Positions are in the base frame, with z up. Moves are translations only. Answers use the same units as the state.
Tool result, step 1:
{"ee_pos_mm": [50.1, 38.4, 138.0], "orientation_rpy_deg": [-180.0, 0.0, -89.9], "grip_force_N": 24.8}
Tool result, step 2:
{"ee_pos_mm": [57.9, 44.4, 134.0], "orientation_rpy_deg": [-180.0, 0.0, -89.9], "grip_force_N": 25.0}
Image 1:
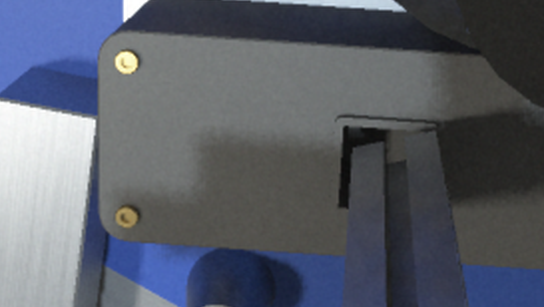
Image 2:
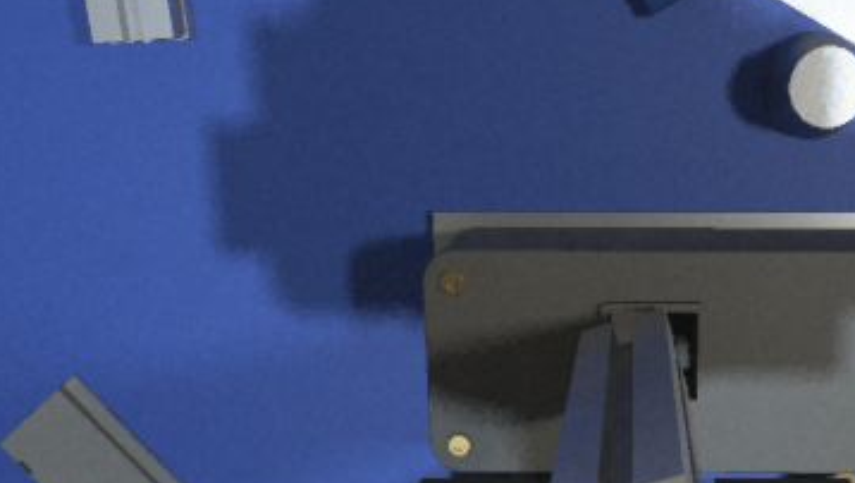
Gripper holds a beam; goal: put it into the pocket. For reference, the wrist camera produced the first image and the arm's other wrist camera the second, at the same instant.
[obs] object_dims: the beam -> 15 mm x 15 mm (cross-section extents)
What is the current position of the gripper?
[57.9, 44.4, 134.0]
